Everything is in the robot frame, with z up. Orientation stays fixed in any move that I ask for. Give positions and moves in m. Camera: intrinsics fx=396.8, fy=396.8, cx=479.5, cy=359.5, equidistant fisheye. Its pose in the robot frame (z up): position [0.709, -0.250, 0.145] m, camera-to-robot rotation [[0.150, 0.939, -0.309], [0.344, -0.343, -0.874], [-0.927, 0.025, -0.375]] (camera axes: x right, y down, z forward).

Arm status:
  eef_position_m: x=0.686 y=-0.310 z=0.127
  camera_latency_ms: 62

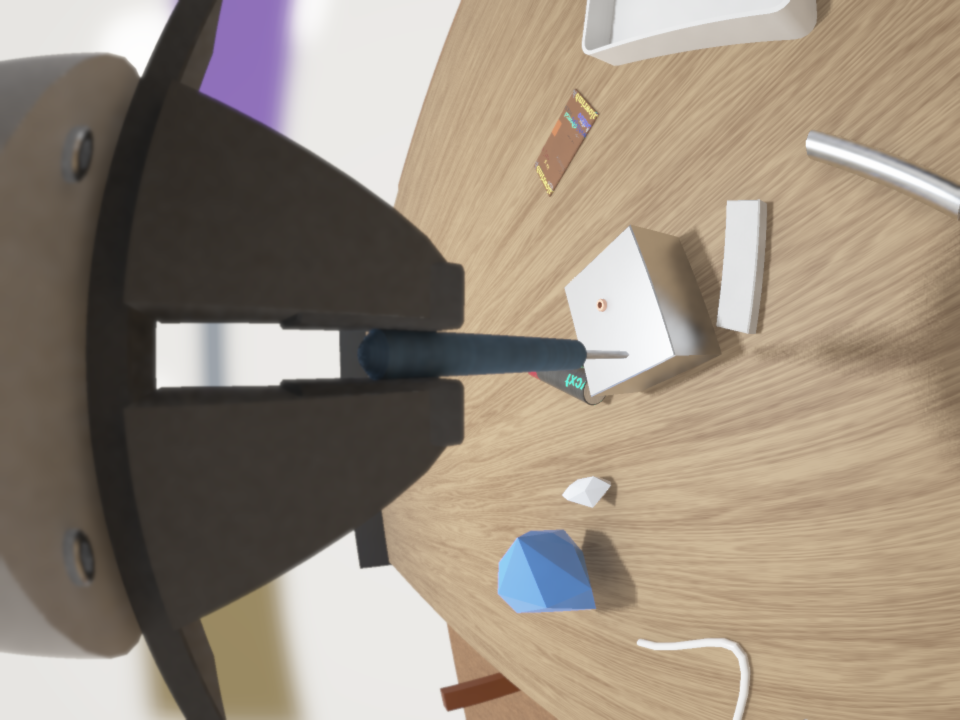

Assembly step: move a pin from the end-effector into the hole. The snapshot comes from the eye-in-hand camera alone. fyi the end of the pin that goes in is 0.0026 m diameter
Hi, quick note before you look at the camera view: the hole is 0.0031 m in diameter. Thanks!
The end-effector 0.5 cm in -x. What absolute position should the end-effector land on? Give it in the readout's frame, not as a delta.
x=0.681 y=-0.310 z=0.127

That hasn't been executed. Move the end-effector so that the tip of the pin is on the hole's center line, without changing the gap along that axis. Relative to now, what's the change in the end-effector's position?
x=-0.033 y=-0.026 z=0.000
